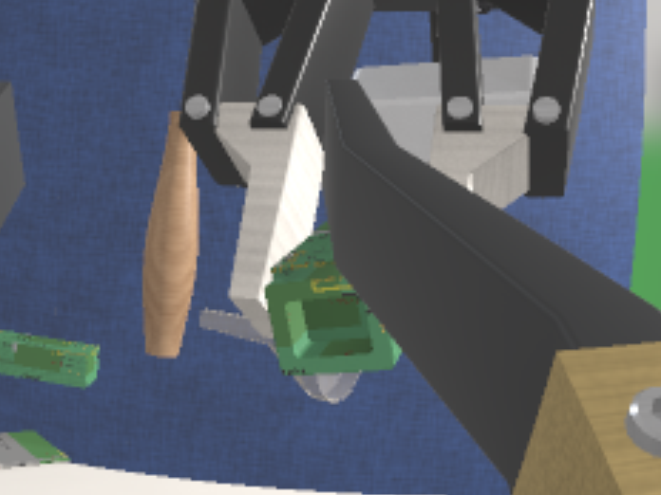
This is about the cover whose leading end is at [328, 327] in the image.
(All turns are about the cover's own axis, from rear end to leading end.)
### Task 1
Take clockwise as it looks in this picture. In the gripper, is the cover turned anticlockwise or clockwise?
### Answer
anticlockwise
